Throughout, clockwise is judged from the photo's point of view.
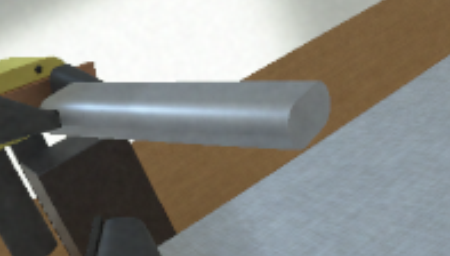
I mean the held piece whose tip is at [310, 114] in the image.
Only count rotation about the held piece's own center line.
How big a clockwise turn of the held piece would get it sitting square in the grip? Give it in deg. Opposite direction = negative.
9
